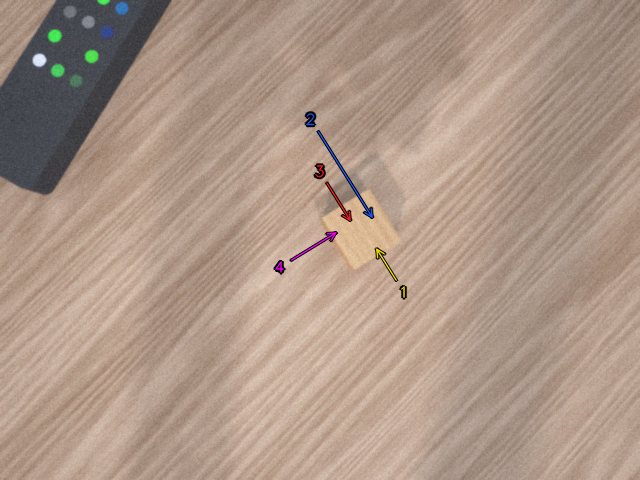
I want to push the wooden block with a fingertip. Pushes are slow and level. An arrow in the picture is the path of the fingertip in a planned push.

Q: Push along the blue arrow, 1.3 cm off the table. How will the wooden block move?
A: It slides, and turns clockwise by about 45° (seen from above).
